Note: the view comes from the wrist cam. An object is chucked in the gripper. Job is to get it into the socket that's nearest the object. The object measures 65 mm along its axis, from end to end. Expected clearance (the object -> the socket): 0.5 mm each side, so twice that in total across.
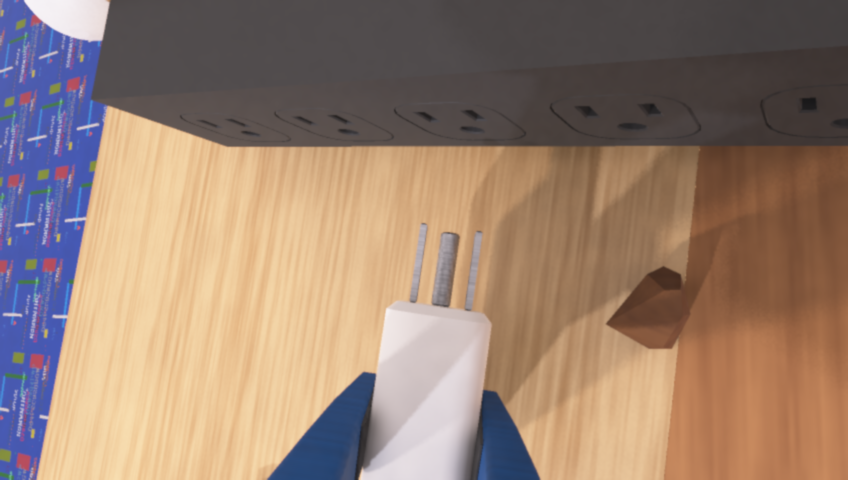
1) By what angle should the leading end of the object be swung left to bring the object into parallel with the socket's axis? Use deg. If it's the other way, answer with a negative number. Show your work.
Leading end at (451, 230)
50 mm back along its center line: (421, 441)
If it were straight, that would be at (420, 441)
The difference has a component of 0.0 px right
At about 4.29 px/mm, that's 0.0 / 4.29 = 0.0 mm
Its tail end leans asin(0.0 / 50) = 0° that way
Answer: 0

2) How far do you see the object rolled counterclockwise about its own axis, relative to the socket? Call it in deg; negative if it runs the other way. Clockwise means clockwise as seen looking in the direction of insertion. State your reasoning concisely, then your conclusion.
Across its leading end, its midline runs from (421, 226) to (480, 234)
Matched to the socket, that would run from (426, 228) to (477, 232)
So it's rolled about 31° clockwise
Answer: -31

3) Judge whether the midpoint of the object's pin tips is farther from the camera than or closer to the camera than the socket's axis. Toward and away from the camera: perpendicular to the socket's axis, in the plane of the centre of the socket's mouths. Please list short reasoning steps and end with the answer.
Leading end at (451, 230), socket at (460, 123)
Gap along the axis ≈ 25.8 mm
Pushed straight in, it lands at (466, 126)
Its miss has a component of 2.2 px farther from the camera
Scale that way ≈ 1.11 px/mm
Offset = 2.2 / 1.11 = 2.0 mm
Answer: Farther

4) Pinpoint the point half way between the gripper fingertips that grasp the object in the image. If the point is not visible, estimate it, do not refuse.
(426, 404)

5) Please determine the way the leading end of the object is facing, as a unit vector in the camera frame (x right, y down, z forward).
[0.14, -0.99, 0.09]

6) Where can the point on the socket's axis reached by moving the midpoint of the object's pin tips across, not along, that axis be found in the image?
(445, 228)
